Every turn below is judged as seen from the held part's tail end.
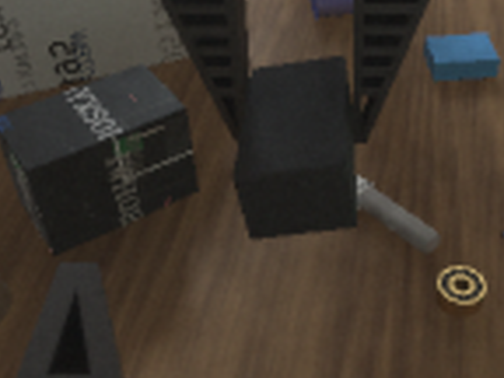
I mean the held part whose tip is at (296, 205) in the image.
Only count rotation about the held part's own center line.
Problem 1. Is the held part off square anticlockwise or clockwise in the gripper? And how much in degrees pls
8° clockwise
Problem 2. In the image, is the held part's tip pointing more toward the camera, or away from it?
Toward
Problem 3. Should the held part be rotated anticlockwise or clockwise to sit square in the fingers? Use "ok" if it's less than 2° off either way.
Anticlockwise
